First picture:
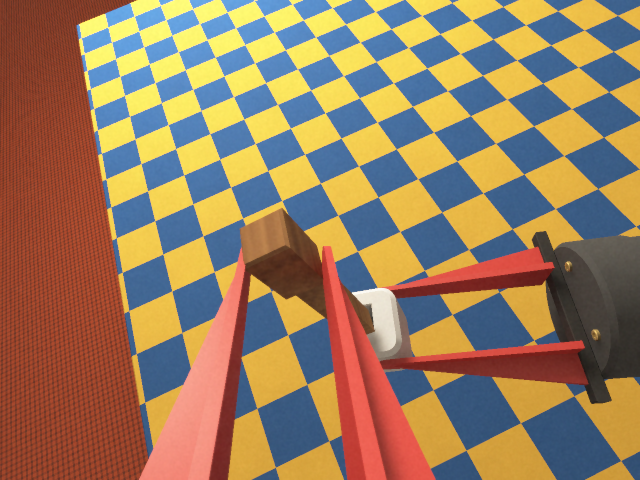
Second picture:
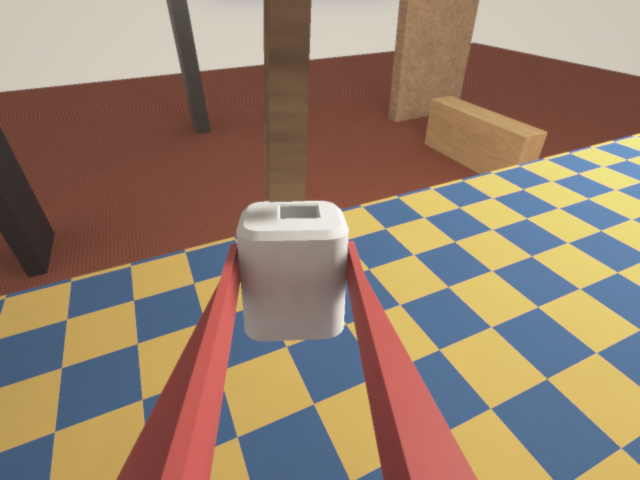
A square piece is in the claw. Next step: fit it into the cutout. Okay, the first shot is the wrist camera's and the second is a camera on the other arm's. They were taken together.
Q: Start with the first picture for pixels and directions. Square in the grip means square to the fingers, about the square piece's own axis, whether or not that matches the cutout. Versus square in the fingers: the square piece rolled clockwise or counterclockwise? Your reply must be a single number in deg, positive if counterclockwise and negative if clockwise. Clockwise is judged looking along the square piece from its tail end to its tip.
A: 10
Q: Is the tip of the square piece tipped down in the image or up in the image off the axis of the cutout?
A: Down
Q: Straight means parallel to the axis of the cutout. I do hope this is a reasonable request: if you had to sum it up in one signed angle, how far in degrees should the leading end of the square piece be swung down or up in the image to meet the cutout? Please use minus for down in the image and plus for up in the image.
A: +2°
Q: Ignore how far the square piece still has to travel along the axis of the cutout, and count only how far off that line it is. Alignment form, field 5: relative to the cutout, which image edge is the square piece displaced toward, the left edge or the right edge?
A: Right edge
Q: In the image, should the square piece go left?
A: Yes
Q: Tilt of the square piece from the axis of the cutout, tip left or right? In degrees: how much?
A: Right, 5°
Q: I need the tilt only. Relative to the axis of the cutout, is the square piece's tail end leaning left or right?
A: Left
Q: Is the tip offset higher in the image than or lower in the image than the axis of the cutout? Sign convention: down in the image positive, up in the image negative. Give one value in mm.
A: 5
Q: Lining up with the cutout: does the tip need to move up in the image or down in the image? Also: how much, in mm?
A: Up, 5 mm
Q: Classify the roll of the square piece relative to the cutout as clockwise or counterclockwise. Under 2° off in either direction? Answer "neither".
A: Counterclockwise
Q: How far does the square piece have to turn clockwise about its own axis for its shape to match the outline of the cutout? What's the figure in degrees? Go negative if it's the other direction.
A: 12
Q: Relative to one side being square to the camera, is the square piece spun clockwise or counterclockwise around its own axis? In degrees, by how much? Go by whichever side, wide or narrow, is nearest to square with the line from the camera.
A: Clockwise, 30°
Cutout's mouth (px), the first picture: (360, 318)
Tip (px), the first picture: (361, 324)
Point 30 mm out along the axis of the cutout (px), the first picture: (343, 299)
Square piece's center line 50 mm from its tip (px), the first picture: (319, 287)
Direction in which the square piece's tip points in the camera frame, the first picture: [0.42, 0.47, 0.78]
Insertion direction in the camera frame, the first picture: [0.34, 0.46, 0.82]
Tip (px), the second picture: (284, 197)
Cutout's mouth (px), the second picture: (298, 210)
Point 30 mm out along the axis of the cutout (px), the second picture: (297, 122)
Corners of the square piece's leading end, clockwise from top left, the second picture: (264, 193), (296, 193), (304, 201), (269, 202)
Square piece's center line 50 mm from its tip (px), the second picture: (286, 32)
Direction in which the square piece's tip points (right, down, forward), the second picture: [-0.05, 0.94, 0.34]
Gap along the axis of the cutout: 5 mm
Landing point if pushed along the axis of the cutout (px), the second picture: (284, 212)
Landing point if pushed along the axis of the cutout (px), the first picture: (363, 327)
